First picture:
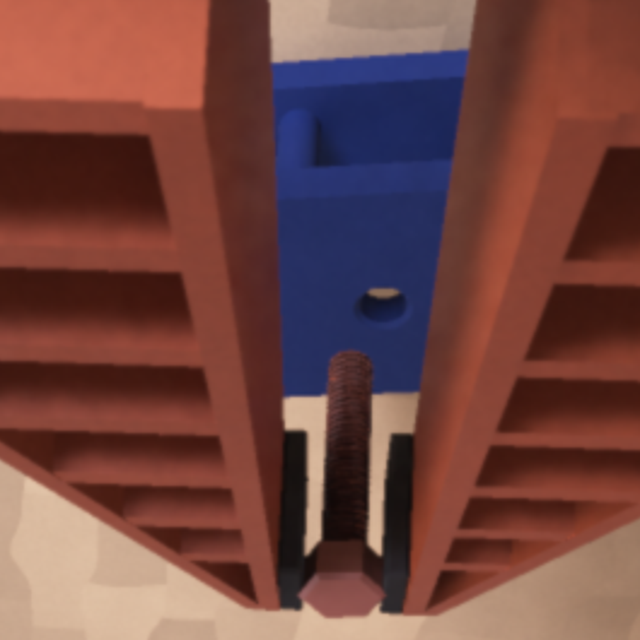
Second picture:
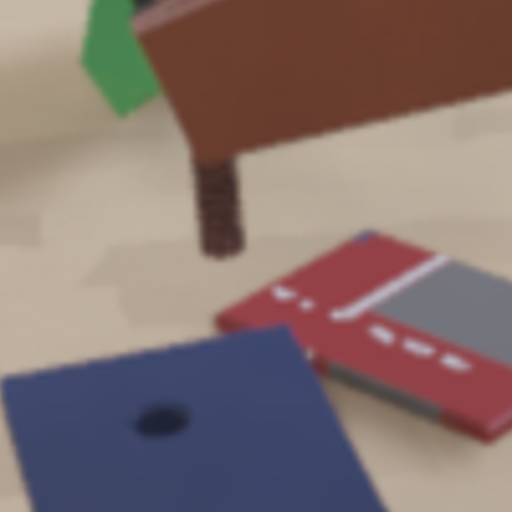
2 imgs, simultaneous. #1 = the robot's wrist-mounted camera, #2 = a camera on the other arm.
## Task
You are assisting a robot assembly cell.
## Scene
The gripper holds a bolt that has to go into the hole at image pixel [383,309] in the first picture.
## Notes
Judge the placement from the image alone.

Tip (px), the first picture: [350, 364]
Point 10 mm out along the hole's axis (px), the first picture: [381, 371]
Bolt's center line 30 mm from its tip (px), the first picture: [342, 589]
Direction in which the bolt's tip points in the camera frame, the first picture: [0.06, -0.86, 0.50]
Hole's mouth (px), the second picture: [160, 419]
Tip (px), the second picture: [222, 249]
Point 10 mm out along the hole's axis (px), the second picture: [150, 336]
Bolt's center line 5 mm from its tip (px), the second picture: [218, 205]
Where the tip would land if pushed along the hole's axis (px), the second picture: [236, 390]
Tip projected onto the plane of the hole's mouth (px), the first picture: [354, 255]
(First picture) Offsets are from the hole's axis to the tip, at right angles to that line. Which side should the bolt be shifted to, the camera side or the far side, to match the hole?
The far side, 8.5 mm.
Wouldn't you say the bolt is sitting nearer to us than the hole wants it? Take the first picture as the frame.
Yes
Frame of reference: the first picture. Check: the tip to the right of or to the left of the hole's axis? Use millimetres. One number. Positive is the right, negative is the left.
-3.5
